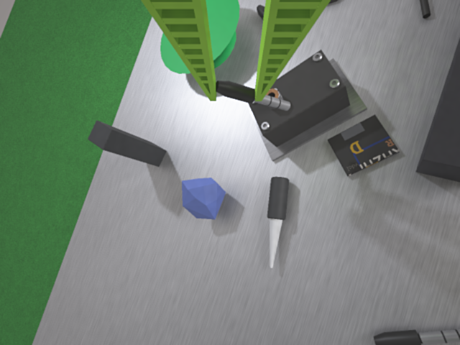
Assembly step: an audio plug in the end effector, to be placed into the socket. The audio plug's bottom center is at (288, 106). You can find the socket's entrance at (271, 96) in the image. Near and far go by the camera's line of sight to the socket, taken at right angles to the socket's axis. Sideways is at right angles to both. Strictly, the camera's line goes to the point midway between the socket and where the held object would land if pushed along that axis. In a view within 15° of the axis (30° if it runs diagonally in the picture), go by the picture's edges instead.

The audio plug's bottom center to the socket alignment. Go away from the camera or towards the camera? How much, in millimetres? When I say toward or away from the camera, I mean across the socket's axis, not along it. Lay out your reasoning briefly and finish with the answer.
Bottom at (288, 106), socket at (271, 96)
Gap along the axis ≈ 5.3 mm
Pushed straight in, it lands at (290, 109)
Its miss has a component of 22.6 px towards the camera
Scale that way ≈ 1.14 px/mm
Offset = 22.6 / 1.14 = 19.8 mm
Answer: Away, 19.8 mm
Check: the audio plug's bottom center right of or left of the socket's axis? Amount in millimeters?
Right, 5.2 mm
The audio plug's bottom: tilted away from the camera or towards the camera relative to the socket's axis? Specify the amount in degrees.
Towards, 19 deg
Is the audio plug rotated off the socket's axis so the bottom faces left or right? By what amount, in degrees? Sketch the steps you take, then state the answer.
Bottom at (288, 106)
50 mm back along its center line: (224, 88)
If it were straight, that would be at (260, 68)
The difference has a component of 41.9 px left
At about 1.76 px/mm, that's 41.9 / 1.76 = 23.8 mm
Its back end leans asin(23.8 / 50) = 28° that way, so its bottom points right
Answer: Right, 28 deg
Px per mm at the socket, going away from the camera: 1.1
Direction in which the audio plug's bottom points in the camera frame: [0.88, 0.11, 0.46]
